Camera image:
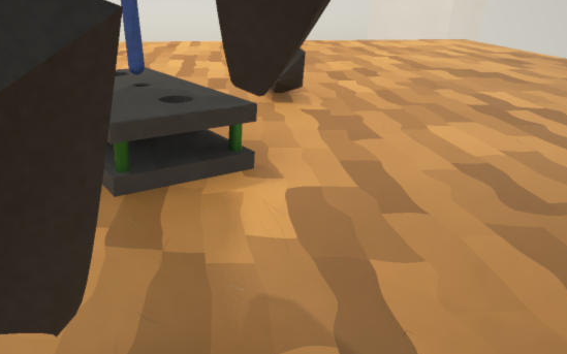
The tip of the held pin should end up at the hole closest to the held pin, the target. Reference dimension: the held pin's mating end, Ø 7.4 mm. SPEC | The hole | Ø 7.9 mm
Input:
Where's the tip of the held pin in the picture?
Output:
(137, 74)
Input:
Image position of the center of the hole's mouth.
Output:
(141, 84)
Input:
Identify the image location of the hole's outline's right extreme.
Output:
(150, 84)
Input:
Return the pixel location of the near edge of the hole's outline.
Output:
(141, 86)
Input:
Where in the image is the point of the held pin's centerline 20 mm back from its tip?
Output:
(132, 29)
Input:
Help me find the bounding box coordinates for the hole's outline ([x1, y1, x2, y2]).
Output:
[132, 83, 150, 86]
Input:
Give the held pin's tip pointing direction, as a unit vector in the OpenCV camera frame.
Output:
[0.11, 0.99, 0.09]
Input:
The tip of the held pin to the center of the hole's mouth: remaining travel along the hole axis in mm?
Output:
4.5 mm
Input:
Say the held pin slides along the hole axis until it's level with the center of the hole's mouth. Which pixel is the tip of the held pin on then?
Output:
(137, 84)
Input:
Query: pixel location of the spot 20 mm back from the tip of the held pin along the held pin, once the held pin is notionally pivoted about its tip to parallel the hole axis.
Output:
(135, 28)
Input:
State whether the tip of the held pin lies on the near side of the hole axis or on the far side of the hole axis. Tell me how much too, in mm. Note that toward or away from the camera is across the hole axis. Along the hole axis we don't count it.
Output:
Hard to tell from this view: probably between 0.0 mm and 11.0 mm to the far side. I'd look again from closer, or from another side.
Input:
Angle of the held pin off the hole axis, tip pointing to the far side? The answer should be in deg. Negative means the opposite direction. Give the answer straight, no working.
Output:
-16
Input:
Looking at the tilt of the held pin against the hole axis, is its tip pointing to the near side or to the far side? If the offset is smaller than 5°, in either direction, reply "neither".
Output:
near side
